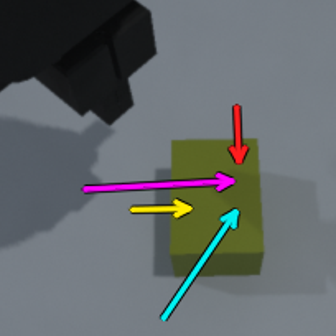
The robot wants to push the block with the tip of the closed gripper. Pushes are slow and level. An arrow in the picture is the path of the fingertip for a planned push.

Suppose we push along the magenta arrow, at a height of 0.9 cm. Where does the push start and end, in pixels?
From (85, 189) to (231, 181)

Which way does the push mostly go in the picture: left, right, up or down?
right

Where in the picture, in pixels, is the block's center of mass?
(216, 208)

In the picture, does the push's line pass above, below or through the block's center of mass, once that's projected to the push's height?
Above it

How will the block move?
It slides, and turns clockwise by about 45° (seen from above).
